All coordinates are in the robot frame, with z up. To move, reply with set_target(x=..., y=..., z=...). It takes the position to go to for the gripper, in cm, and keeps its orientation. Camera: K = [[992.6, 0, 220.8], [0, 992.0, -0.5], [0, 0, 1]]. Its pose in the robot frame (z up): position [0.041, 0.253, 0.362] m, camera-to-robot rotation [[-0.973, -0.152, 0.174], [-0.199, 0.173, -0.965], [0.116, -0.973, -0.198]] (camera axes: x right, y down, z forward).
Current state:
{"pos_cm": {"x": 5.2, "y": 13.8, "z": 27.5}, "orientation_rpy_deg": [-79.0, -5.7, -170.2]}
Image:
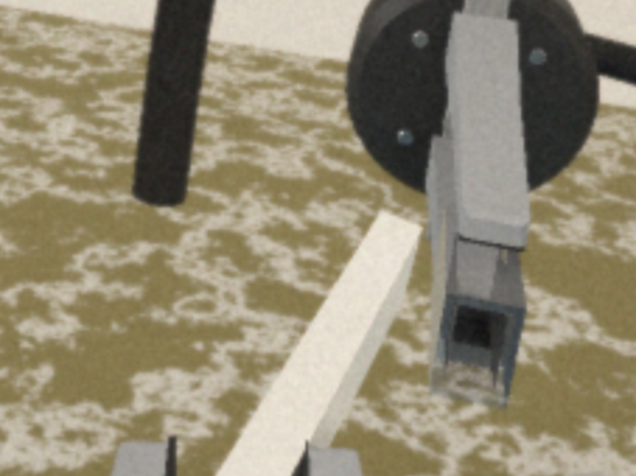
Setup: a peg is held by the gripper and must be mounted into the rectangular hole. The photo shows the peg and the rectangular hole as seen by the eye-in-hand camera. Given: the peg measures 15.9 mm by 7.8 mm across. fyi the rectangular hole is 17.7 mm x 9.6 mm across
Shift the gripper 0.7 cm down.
set_target(x=5.2, y=13.8, z=26.8)
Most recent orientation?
[-79.0, -5.7, -170.2]
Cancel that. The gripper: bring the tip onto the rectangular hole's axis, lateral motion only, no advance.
set_target(x=3.3, y=13.6, z=25.4)
